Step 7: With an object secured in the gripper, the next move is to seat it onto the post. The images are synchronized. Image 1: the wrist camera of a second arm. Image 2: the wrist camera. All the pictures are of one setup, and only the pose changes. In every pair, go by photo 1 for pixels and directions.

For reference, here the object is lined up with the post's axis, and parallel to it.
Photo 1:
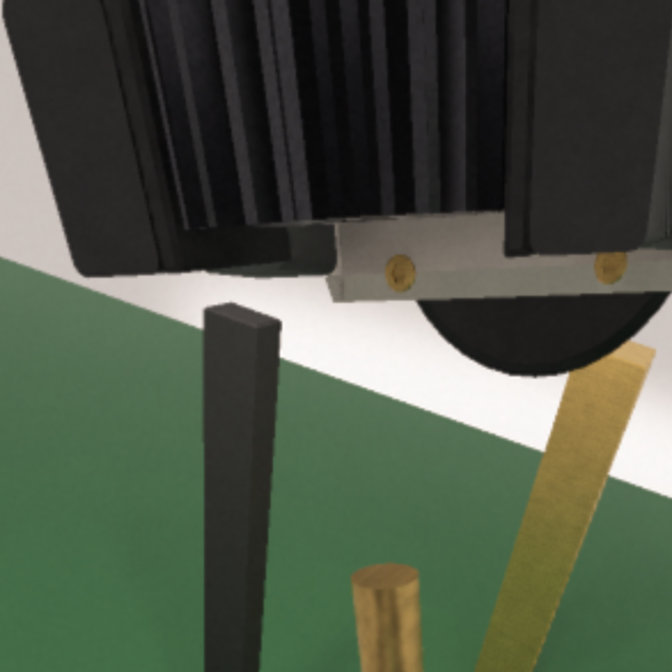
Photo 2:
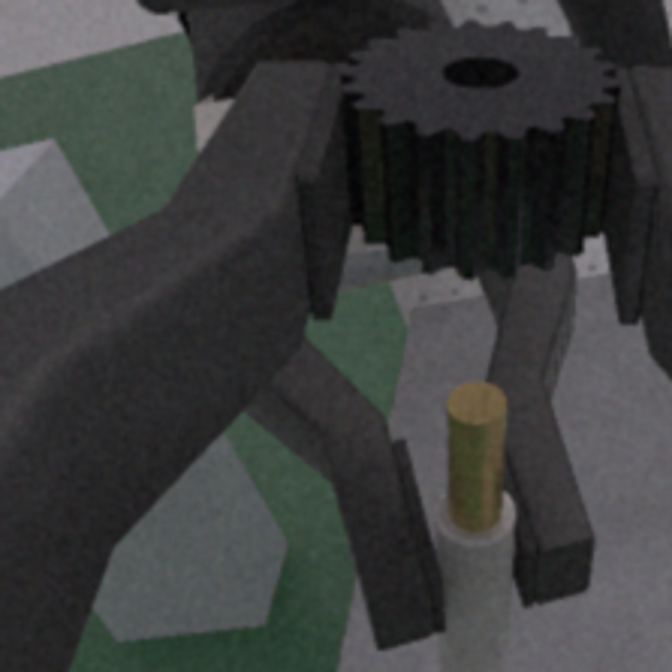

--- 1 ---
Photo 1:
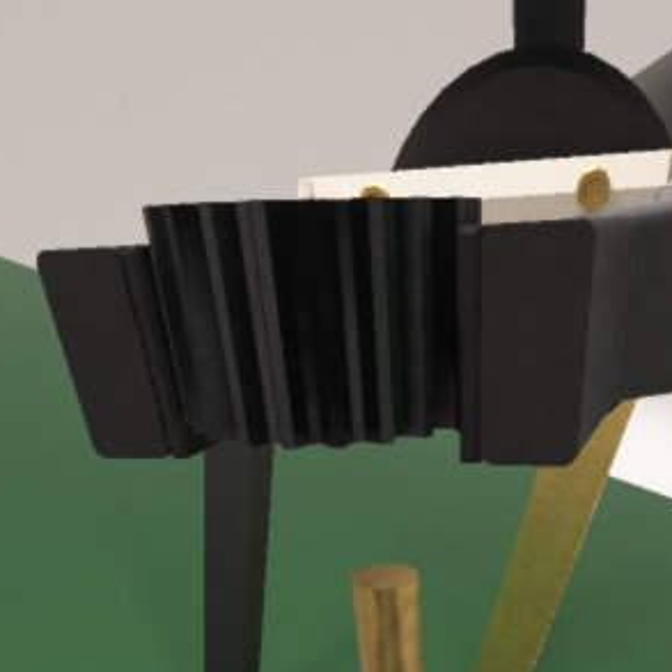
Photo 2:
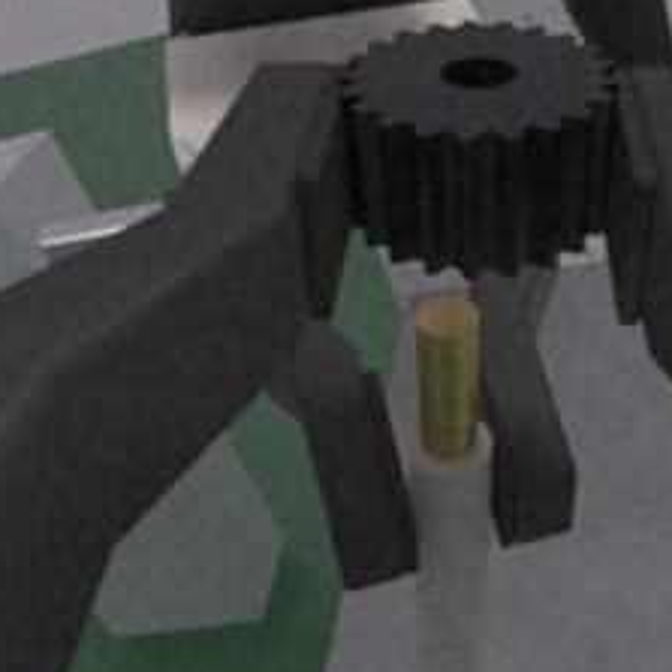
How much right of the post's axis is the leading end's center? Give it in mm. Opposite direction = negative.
-3.6
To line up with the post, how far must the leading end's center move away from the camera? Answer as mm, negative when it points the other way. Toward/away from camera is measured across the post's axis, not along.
-1.0
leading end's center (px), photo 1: (334, 414)
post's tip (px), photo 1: (384, 575)
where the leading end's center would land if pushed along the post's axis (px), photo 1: (352, 575)

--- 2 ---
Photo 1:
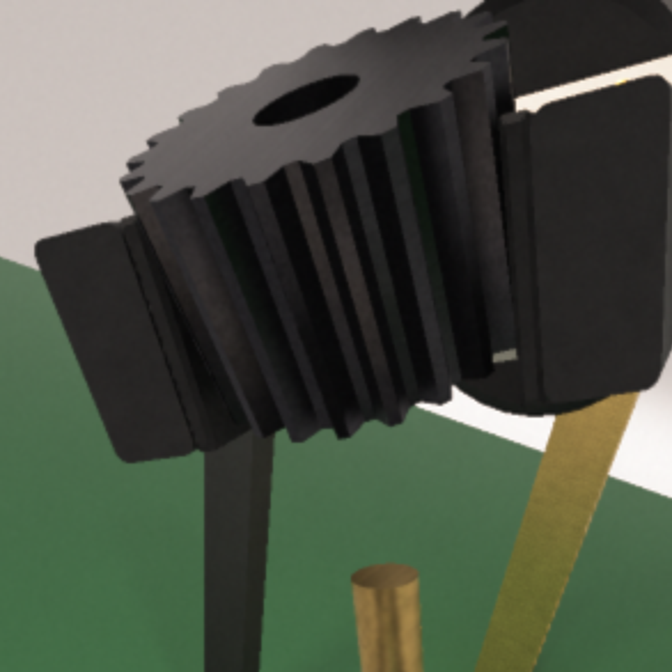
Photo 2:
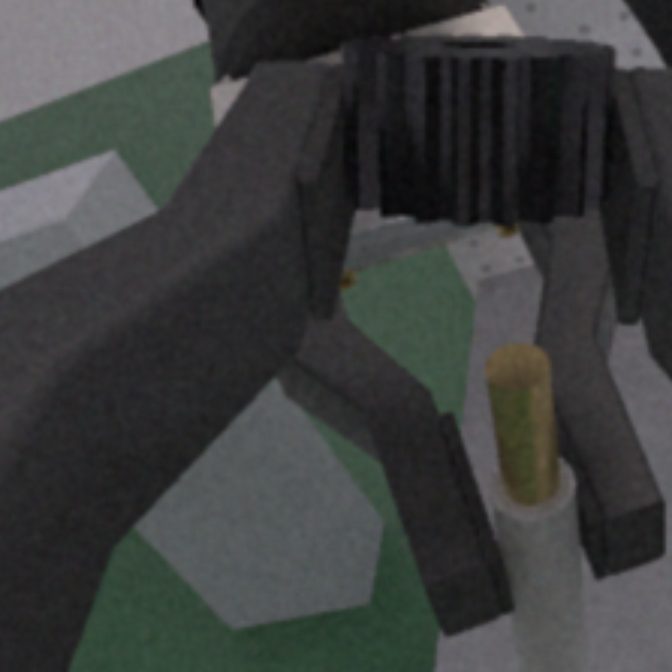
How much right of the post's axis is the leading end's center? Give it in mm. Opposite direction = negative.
0.7
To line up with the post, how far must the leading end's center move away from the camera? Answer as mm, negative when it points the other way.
4.7
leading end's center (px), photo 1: (373, 344)
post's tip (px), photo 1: (384, 575)
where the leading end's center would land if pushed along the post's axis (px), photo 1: (392, 591)

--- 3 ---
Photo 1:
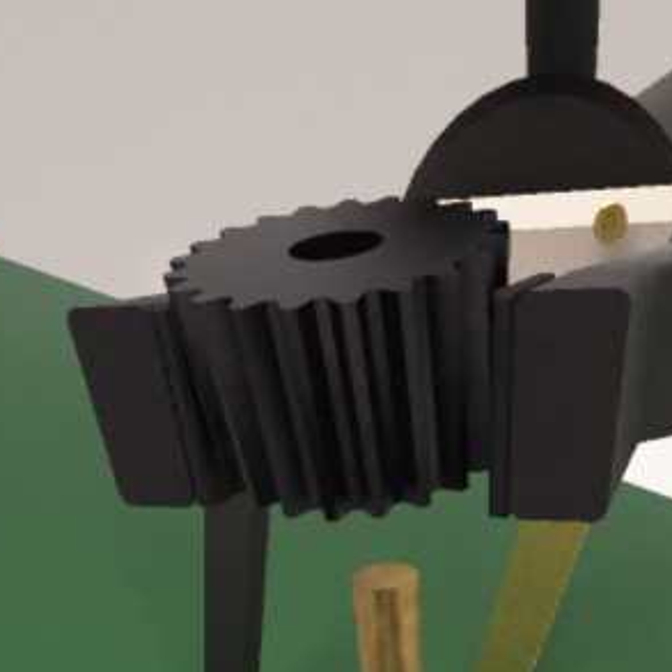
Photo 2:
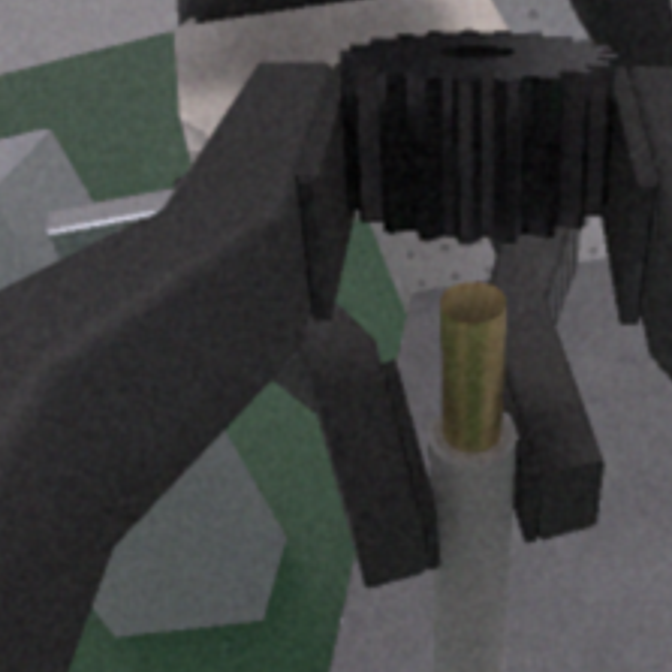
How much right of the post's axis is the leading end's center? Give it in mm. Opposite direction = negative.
-0.8
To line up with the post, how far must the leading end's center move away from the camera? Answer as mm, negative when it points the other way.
1.2
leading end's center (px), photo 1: (366, 444)
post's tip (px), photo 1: (384, 575)
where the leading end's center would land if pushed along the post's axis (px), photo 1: (378, 580)
